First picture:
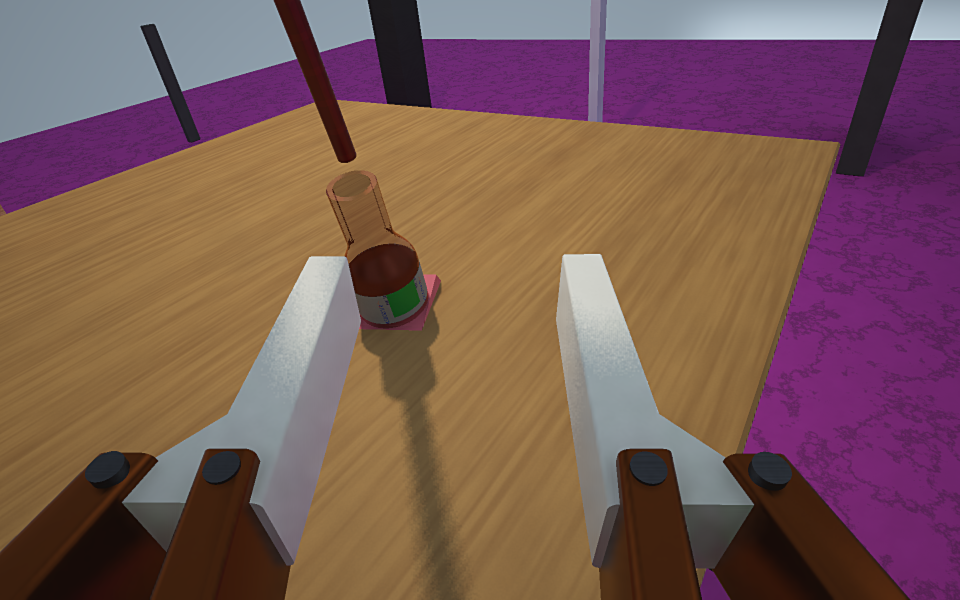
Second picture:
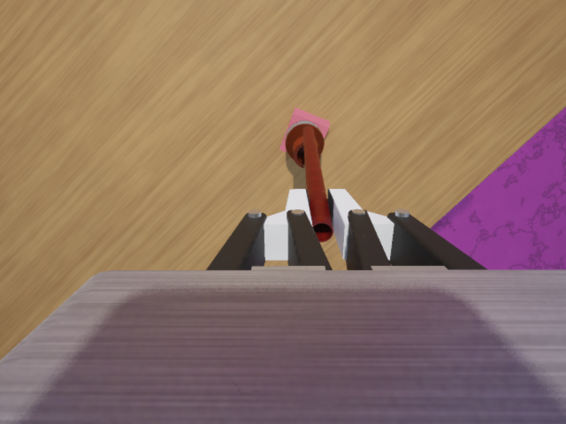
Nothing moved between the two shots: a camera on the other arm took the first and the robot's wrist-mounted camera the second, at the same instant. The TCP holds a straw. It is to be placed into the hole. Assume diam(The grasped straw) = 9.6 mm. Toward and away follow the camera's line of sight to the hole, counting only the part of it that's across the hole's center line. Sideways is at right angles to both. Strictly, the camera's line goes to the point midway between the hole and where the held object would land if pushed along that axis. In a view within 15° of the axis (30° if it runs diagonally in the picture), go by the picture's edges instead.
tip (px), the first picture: (347, 156)
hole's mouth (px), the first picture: (351, 185)
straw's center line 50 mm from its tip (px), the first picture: (309, 58)
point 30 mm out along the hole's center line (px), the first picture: (330, 126)
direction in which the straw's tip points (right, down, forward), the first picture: [0.12, 0.61, 0.78]
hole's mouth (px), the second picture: (307, 155)
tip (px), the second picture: (308, 131)
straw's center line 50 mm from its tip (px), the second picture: (310, 148)
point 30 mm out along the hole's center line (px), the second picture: (308, 164)
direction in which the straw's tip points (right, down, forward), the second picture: [0.04, -0.47, 0.88]
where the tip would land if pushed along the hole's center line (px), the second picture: (308, 130)
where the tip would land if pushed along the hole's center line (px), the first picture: (348, 161)
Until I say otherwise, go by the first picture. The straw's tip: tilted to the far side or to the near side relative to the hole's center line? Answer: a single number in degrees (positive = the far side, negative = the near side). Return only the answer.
4.6
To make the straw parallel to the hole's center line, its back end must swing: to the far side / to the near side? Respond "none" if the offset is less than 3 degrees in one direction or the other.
far side
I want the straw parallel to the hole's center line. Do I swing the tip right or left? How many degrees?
left, 1.3 degrees
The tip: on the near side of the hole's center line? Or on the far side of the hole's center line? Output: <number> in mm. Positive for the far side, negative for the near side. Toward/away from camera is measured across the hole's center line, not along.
21.6
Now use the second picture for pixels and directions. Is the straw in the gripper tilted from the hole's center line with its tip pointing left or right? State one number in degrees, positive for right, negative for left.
0.8
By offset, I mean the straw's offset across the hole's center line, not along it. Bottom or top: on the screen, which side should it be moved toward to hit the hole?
bottom
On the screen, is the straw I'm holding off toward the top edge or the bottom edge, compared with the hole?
top
